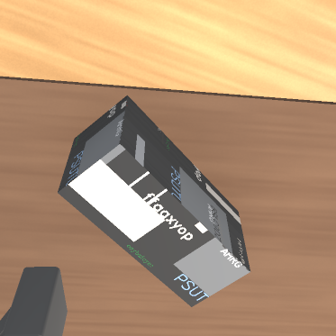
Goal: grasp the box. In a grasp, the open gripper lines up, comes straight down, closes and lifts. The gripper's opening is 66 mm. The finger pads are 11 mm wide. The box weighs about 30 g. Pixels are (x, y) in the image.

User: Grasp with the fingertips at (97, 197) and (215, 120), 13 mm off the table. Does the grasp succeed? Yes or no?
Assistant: Yes
